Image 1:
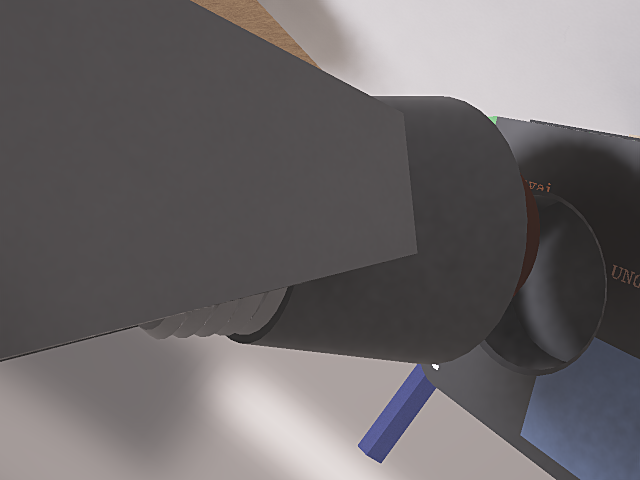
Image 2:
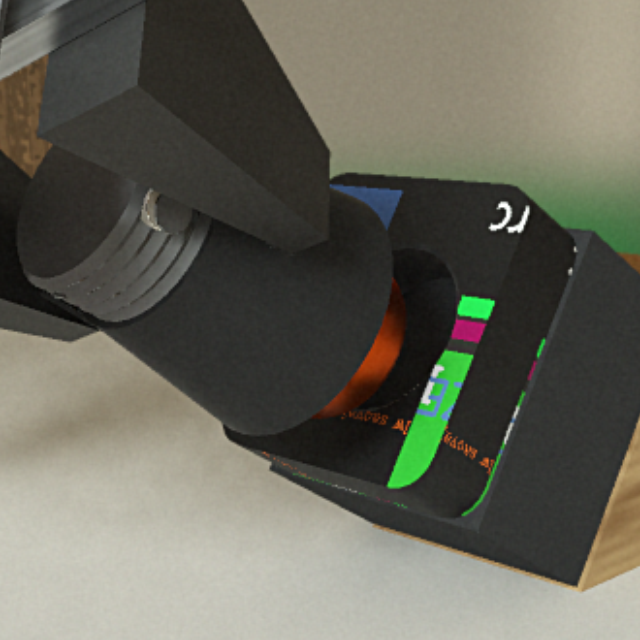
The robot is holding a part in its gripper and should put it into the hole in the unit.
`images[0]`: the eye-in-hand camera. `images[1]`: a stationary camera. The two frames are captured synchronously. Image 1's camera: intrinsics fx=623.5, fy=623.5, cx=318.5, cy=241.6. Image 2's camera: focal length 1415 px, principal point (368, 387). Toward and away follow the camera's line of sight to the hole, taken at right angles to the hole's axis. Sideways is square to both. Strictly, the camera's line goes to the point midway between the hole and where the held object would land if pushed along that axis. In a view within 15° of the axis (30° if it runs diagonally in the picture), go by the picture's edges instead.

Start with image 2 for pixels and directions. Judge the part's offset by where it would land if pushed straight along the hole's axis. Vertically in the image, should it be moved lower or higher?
Higher

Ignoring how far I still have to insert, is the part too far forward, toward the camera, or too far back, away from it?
It's too far forward.

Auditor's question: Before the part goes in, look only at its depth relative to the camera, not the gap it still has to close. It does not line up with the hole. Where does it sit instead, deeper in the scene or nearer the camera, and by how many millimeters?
Nearer the camera, 6 mm

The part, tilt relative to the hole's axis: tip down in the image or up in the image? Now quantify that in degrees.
up, 2°

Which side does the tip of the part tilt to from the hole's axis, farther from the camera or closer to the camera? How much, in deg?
closer, 2°

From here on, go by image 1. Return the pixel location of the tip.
(474, 233)

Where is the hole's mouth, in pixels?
(523, 281)

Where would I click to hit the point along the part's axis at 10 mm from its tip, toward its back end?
(434, 231)

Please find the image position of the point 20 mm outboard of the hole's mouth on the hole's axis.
(442, 283)

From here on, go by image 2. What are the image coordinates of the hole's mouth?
(380, 325)

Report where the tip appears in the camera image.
(345, 343)

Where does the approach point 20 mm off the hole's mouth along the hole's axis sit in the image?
(312, 278)

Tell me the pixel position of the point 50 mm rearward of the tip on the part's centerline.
(130, 218)

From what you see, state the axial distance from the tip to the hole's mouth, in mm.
11 mm

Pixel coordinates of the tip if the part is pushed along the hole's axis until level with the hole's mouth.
(381, 367)

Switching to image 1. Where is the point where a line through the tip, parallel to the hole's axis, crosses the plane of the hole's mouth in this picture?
(516, 234)

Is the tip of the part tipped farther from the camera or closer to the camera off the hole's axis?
farther

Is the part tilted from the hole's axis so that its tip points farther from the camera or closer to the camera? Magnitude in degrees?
farther, 3°

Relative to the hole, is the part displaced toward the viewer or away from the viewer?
Away from the viewer

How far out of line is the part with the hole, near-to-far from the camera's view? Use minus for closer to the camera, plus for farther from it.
+2 mm
